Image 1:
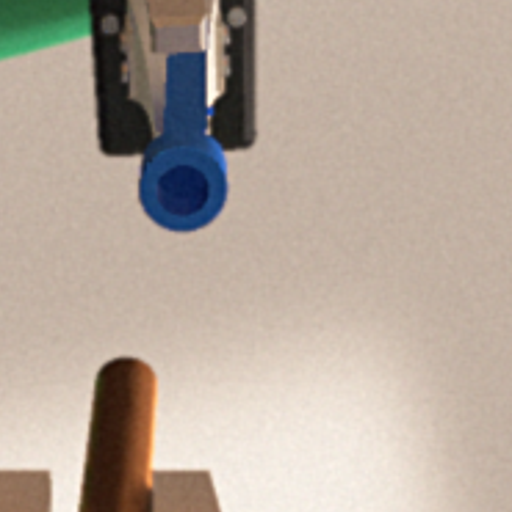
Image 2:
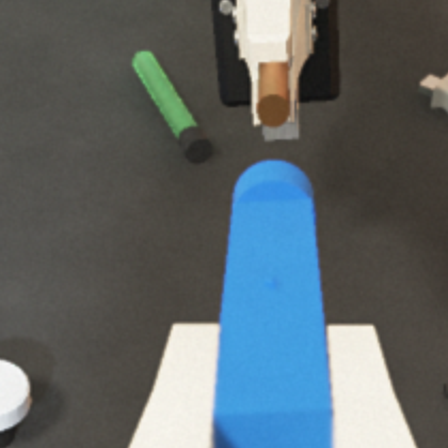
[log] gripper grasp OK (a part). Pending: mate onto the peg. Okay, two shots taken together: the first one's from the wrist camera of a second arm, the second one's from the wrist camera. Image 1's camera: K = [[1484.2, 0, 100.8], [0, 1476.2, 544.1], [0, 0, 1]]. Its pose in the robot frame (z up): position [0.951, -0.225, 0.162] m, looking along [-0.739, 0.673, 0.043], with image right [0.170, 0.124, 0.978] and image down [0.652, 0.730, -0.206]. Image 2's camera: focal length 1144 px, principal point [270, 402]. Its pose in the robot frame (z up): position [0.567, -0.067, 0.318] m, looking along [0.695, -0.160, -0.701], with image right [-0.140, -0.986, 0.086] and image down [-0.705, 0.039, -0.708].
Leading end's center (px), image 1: [182, 190]
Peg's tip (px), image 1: [126, 384]
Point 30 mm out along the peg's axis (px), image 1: [135, 287]
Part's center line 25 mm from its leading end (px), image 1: [184, 140]
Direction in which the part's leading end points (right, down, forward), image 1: [-0.06, 0.56, -0.83]
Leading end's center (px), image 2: [273, 198]
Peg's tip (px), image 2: [273, 111]
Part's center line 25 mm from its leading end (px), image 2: [273, 258]
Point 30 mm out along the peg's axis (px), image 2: [272, 157]
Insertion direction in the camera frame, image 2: [0.00, -0.54, 0.84]
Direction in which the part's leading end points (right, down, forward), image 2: [0.00, -0.54, 0.84]
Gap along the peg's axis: 67.3 mm
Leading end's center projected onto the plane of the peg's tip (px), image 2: [274, 84]
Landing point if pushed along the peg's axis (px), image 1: [176, 382]
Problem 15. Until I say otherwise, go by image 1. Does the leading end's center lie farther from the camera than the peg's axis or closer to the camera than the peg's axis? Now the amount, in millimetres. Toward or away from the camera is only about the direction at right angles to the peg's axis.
0.9 mm closer
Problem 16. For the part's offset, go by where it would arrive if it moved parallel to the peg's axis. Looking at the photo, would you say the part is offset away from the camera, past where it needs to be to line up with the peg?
No
